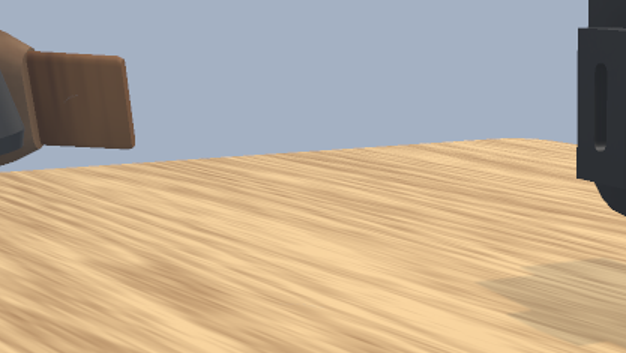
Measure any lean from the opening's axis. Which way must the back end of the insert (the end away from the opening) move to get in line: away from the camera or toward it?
Toward it
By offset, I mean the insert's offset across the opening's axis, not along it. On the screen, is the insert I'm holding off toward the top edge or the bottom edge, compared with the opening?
top
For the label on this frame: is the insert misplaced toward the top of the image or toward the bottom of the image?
Top
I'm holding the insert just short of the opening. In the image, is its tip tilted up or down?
Down
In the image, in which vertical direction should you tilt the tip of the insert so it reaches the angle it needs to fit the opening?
Up
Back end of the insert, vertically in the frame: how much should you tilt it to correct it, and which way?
5°, down
